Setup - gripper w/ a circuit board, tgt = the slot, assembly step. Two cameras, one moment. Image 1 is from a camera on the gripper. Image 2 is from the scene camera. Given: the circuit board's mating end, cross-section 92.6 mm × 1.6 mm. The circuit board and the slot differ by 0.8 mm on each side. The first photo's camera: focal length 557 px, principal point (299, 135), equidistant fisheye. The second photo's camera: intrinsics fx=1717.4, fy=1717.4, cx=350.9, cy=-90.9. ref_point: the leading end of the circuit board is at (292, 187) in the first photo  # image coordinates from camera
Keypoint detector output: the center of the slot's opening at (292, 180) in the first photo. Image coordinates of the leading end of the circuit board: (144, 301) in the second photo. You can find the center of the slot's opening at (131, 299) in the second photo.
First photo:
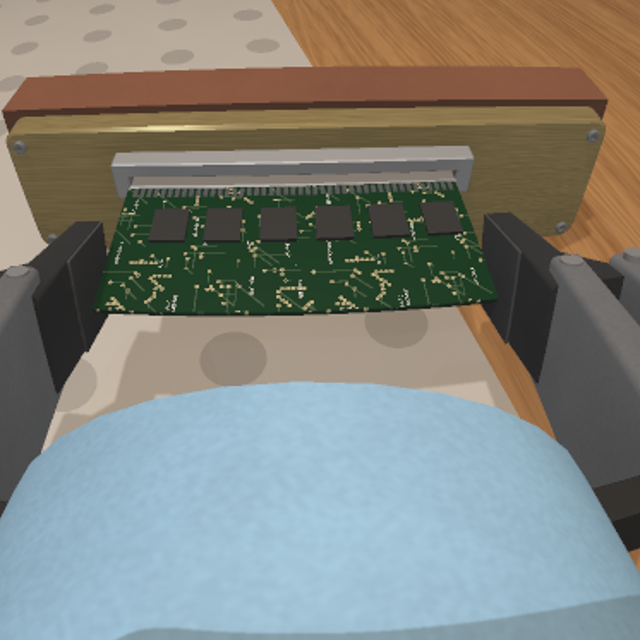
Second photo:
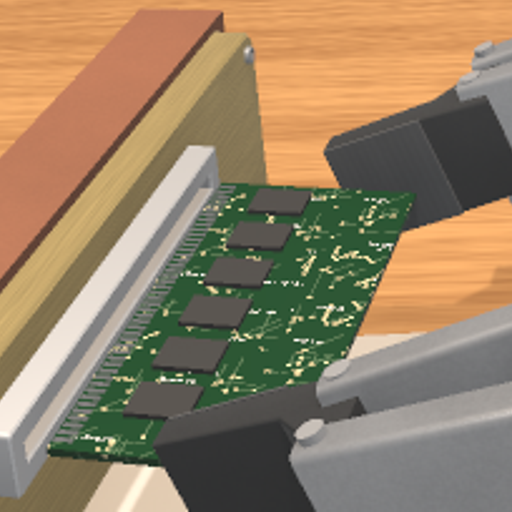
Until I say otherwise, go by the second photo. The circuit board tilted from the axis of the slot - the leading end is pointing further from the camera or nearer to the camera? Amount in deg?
0°

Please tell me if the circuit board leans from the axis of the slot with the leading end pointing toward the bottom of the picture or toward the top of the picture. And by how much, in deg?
0°
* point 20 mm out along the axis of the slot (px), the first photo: (294, 230)
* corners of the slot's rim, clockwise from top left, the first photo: (131, 178), (454, 171), (452, 180), (133, 186)
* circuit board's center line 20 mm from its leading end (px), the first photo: (293, 238)
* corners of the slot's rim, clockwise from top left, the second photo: (209, 177), (211, 190), (30, 455), (28, 439)
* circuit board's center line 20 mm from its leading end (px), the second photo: (243, 309)
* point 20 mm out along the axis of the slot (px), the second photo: (228, 306)
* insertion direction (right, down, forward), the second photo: [-0.96, -0.01, 0.27]
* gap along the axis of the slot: 2.9 mm
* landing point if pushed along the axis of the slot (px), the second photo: (130, 300)
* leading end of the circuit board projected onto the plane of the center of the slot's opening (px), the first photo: (291, 181)

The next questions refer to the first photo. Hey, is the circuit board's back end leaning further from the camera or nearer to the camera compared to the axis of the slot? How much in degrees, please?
0°
